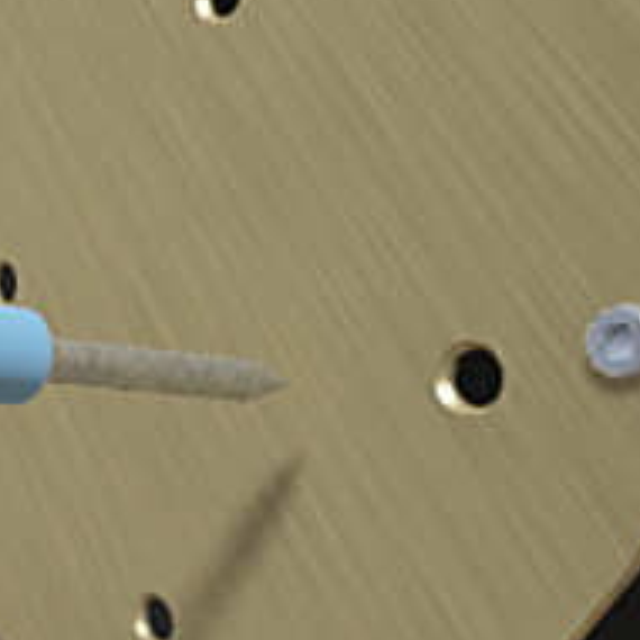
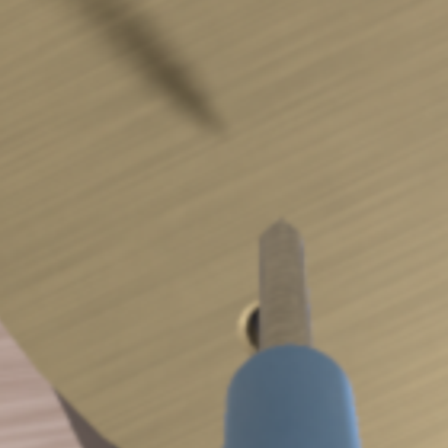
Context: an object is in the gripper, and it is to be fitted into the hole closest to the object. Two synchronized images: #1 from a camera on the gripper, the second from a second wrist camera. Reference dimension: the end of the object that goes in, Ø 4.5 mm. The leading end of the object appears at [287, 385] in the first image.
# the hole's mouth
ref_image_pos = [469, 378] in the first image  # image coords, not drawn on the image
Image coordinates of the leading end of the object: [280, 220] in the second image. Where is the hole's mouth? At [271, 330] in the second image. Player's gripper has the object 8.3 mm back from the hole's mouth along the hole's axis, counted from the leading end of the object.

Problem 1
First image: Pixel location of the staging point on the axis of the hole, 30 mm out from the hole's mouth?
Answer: [215, 390]
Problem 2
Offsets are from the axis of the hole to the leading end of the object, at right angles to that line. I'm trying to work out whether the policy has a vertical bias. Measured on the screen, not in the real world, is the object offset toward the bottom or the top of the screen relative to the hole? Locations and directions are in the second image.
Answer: Top
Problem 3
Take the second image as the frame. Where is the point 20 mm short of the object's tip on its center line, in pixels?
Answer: [284, 301]
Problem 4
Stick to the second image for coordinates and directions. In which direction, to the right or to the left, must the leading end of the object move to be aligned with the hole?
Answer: left
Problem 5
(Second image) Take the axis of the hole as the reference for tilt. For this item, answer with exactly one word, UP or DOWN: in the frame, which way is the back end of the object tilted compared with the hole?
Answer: DOWN
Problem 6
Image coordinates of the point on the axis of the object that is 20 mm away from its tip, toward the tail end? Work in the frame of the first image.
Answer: [150, 371]
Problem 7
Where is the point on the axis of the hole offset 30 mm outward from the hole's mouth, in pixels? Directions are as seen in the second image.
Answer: [242, 430]
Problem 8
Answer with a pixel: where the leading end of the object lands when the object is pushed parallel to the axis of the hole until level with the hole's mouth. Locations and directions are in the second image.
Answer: [285, 205]
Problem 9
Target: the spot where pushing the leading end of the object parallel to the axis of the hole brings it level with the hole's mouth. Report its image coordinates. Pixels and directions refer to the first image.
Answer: [350, 382]
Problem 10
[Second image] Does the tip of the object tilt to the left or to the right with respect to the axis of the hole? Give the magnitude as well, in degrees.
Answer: 5° left
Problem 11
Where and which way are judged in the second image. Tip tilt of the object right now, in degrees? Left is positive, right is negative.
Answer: +5°
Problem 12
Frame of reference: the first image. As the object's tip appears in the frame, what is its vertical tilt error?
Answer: Tip tilted down
